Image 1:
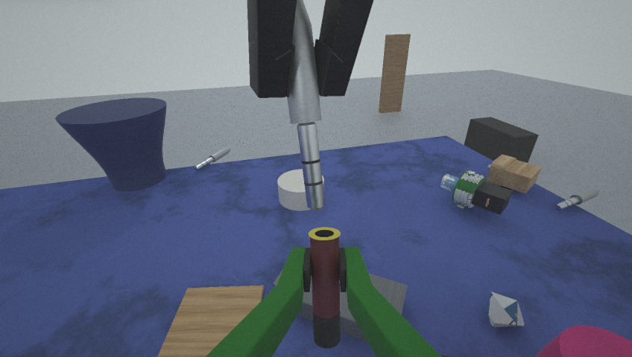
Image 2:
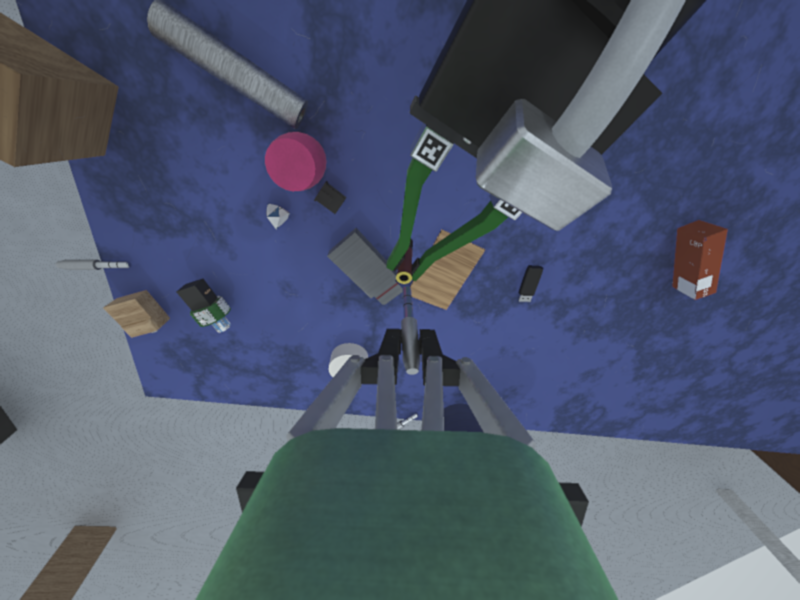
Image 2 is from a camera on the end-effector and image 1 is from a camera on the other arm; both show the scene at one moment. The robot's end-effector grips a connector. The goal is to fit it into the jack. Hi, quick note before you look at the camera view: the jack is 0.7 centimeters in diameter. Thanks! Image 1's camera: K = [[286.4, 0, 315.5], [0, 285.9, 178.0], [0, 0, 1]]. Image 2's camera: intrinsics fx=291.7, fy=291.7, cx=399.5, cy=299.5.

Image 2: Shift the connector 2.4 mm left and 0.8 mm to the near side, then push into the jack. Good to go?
No. Swing the connector's tail end 5 degrees left, pivoting on its tip. Then make that move, and push it straight in.
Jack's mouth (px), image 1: (324, 233)
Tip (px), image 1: (316, 207)
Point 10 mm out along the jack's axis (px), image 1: (323, 207)
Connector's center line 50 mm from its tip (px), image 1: (298, 56)
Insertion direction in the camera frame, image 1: [0.03, 0.98, 0.21]
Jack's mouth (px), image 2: (403, 278)
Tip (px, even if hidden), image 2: (406, 288)
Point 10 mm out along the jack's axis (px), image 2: (403, 287)
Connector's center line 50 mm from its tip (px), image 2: (410, 348)
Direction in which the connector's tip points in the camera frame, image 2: [-0.03, -0.73, 0.68]
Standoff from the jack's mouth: 9.9 mm
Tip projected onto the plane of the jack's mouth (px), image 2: (407, 279)
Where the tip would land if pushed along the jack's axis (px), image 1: (317, 233)
